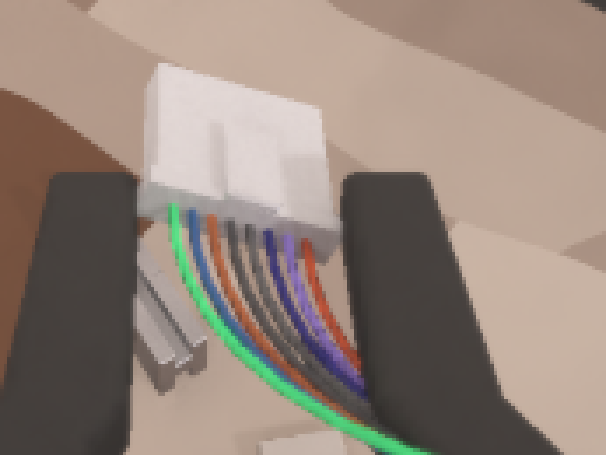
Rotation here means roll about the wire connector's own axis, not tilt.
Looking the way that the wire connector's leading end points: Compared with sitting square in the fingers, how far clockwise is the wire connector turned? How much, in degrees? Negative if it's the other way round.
+22

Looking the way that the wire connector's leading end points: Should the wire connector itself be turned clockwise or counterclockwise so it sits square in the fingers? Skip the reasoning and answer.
Counterclockwise

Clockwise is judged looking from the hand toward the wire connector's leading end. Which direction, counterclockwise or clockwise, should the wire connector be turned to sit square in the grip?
Counterclockwise

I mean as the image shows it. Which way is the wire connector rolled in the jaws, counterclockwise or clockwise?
Clockwise
